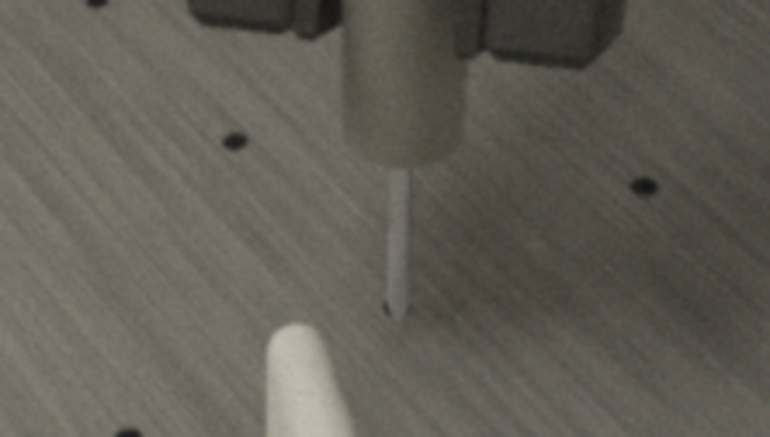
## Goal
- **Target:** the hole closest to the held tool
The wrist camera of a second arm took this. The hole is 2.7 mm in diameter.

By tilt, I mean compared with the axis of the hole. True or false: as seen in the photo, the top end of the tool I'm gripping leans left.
False
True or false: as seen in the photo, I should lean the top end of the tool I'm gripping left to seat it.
True
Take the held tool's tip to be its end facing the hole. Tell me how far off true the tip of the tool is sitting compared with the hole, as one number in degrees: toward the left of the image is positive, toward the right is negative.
2°
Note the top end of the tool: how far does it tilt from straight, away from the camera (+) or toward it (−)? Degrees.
-2°
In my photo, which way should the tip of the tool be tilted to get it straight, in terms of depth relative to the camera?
Toward the camera
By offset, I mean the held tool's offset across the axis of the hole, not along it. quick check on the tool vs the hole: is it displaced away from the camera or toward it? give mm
toward the camera, 2.7 mm
